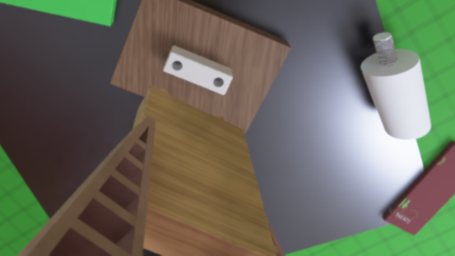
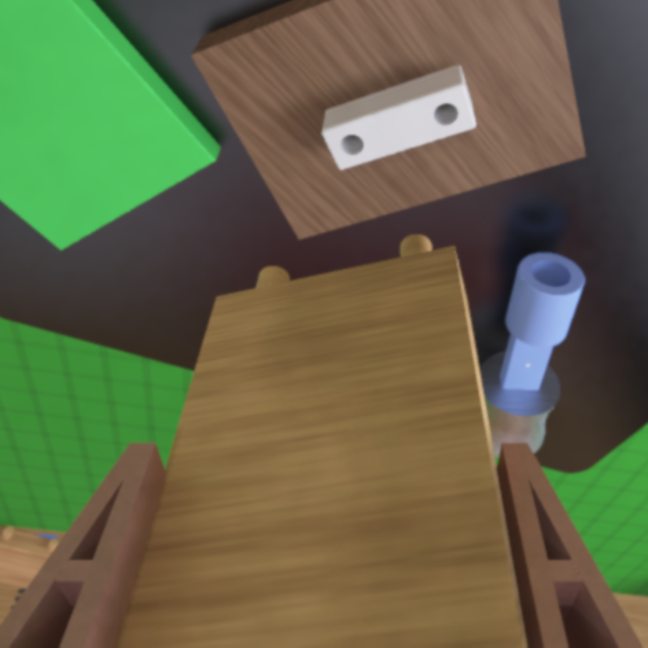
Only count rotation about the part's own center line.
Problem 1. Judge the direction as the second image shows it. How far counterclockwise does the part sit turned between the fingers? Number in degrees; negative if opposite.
15.2
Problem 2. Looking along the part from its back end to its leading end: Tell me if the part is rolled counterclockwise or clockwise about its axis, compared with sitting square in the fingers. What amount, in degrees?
15.2° counterclockwise
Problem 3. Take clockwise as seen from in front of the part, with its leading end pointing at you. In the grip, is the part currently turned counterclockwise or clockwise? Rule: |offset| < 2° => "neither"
clockwise
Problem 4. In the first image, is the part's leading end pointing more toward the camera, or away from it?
away
